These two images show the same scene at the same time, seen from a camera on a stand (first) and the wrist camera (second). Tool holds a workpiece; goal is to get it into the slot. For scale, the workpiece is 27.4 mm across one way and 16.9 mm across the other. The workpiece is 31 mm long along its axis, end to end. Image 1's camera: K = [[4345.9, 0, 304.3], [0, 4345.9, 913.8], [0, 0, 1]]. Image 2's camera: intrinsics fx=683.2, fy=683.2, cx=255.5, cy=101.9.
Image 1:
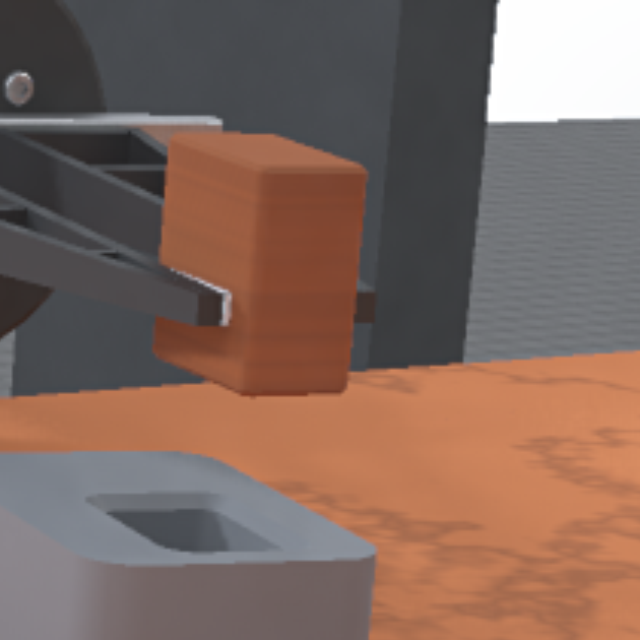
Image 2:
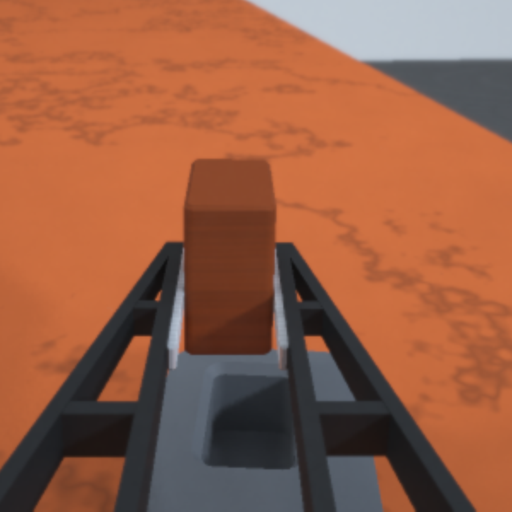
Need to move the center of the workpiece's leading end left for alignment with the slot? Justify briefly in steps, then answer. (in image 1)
Lower end at (248, 375), slot at (197, 521)
Gap along the axis ≈ 20.7 mm
Pushed straight in, it lands at (236, 523)
Its miss has a component of 38.8 px right
Scale that way ≈ 7.28 px/mm
Offset = 38.8 / 7.28 = 5.3 mm
=> yes
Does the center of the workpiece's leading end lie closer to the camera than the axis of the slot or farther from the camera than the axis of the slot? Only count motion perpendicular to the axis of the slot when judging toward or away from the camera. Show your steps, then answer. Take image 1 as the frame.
Image 1: lower end at (248, 375), slot at (197, 521)
Image 2: lower end at (228, 318), slot at (250, 409)
Let g be the gap along the axis, d the offset away from image 1's camera, and s the offset to the right in image 1
s ≈ 5.3 mm
In image 1 it looks 20.3 mm out along the axis: 0.97 g + 0.23 d = 20.3
In image 2 it looks 17.3 mm out along the axis: 0.79 g - 0.55 d + 0.28 s = 17.3
Solving: g = 20.7 mm, d = 1.0 mm
=> farther
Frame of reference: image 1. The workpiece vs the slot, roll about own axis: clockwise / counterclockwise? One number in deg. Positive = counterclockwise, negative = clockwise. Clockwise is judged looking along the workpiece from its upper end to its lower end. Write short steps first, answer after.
Across its lower end, its midline runs from (199, 376) to (297, 373)
Matched to the slot, that would run from (197, 375) to (299, 374)
So it's rolled about 4° counterclockwise
=> 4
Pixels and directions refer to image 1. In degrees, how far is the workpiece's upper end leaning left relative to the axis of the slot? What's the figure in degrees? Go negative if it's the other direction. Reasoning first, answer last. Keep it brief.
Lower end at (248, 375)
30 mm back along its center line: (267, 154)
If it were straight, that would be at (267, 154)
The difference has a component of 0.0 px right
At about 7.48 px/mm, that's 0.0 / 7.48 = 0.0 mm
Its upper end leans asin(0.0 / 30) = 0° that way
=> 0
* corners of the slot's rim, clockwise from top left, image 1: (93, 497), (214, 494), (303, 545), (179, 549)
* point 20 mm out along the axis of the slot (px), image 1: (208, 378)
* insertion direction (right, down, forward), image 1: [-0.09, 0.95, 0.31]
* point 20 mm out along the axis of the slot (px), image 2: (252, 326)
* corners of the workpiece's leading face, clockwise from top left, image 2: (195, 287), (262, 287), (268, 355), (187, 355)
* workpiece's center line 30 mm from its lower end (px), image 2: (230, 183)
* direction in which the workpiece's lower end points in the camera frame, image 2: [-0.02, 0.97, 0.24]
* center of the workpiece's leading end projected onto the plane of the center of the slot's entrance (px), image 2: (227, 403)
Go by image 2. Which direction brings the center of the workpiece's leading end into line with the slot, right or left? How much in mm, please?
right, 5.1 mm
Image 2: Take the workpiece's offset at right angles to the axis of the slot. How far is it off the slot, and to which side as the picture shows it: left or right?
5.1 mm to the left
